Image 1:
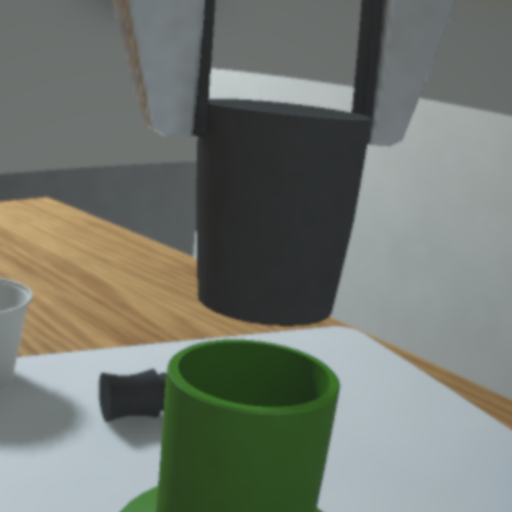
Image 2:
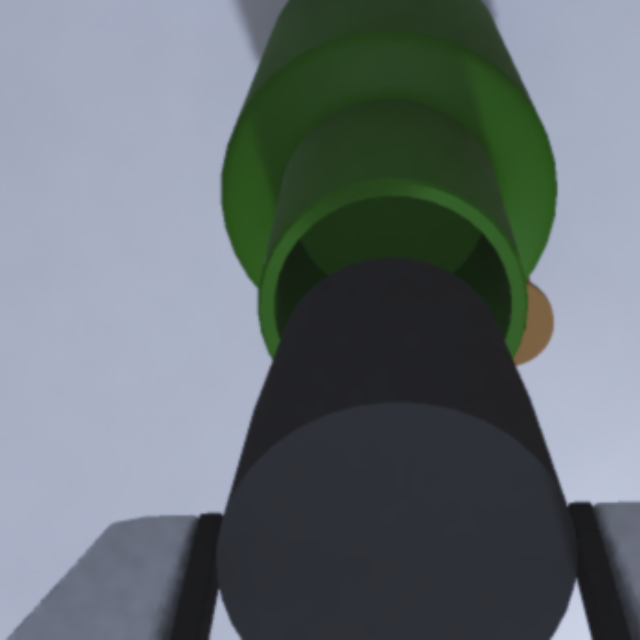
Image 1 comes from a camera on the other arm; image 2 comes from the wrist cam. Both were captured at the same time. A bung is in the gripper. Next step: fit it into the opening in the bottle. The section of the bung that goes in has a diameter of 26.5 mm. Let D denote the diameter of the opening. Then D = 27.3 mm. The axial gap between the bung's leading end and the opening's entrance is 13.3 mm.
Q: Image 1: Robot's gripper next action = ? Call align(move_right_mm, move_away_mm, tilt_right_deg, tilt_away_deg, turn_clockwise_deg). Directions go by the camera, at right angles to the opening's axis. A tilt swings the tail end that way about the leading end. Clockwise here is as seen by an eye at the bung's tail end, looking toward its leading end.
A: align(-0.4, 0.0, 0, 0, 0)
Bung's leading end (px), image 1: (265, 301)
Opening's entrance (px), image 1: (254, 371)
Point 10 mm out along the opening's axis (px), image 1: (260, 319)
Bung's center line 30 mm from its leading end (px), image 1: (283, 126)
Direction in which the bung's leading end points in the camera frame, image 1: [-0.05, 0.92, 0.39]
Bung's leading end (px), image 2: (391, 361)
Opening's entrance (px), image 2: (393, 308)
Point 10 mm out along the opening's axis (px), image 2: (394, 348)
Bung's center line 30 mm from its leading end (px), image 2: (396, 540)
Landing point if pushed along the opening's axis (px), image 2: (390, 306)
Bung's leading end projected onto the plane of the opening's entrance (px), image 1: (256, 371)
